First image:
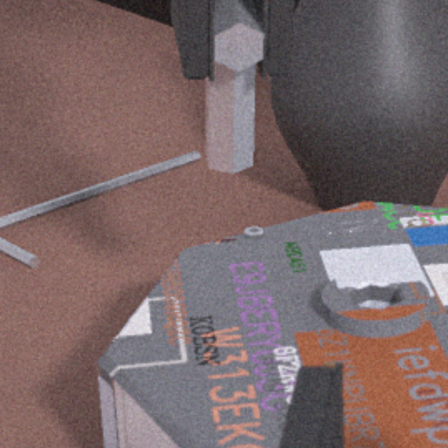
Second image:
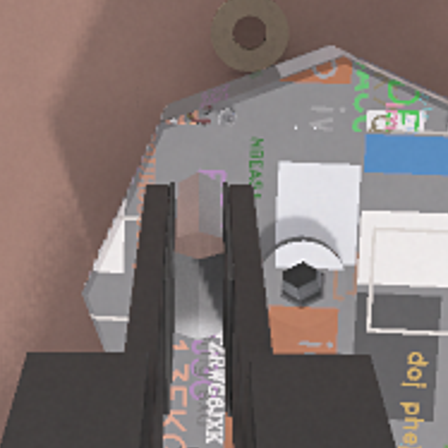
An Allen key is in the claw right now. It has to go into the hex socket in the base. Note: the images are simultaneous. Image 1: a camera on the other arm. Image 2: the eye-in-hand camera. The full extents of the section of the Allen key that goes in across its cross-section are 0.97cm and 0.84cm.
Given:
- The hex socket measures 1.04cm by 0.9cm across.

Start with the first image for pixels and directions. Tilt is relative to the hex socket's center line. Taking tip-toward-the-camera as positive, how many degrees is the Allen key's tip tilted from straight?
-10.8 degrees
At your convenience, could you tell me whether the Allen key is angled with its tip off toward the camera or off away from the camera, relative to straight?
Away
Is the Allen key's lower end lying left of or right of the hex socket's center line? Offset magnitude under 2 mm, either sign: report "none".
Left
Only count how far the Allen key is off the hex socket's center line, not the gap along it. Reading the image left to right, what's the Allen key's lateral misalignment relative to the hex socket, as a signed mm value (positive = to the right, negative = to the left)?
-26.7 mm
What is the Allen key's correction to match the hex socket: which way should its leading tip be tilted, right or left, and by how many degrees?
Right, 3.1 degrees
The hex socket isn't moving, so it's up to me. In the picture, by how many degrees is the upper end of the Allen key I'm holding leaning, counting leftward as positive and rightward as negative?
-3.1°
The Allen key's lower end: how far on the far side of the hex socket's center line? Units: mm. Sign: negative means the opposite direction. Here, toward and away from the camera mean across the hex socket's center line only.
21.4
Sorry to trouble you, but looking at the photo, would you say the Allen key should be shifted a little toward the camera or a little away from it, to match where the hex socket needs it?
toward
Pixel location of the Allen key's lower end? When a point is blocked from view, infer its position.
x=229, y=162
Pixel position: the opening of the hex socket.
x=375, y=294
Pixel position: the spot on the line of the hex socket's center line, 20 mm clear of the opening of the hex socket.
x=376, y=195
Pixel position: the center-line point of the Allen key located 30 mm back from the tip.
x=231, y=22
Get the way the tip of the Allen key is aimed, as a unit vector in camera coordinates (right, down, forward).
[-0.09, 0.83, 0.56]
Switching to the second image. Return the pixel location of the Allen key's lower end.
x=199, y=192
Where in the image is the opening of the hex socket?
x=302, y=284
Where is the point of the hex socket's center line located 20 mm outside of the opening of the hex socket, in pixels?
x=310, y=318
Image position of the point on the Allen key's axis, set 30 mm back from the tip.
x=198, y=267
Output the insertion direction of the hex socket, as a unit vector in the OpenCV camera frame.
[0.03, -0.12, 0.99]
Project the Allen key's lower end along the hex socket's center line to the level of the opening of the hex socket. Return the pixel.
x=201, y=171
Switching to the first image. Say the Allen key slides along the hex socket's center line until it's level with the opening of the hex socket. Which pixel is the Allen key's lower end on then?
x=233, y=247
